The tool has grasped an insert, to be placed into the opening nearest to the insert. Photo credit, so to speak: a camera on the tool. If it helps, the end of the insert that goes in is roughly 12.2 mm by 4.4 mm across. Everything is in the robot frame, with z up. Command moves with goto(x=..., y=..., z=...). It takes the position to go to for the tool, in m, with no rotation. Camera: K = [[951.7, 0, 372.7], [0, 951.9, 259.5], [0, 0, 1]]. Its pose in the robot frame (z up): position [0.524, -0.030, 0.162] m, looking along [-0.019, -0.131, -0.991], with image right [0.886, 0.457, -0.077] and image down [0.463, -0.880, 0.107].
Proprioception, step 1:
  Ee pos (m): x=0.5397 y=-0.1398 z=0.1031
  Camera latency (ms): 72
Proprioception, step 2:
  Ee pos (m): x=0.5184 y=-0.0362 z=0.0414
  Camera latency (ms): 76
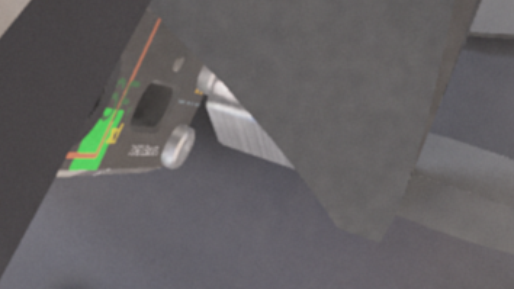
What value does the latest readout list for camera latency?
76 ms

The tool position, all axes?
x=0.5184 y=-0.0362 z=0.0414

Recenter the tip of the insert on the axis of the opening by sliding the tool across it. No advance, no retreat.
goto(x=0.5184, y=-0.0399, z=0.0385)
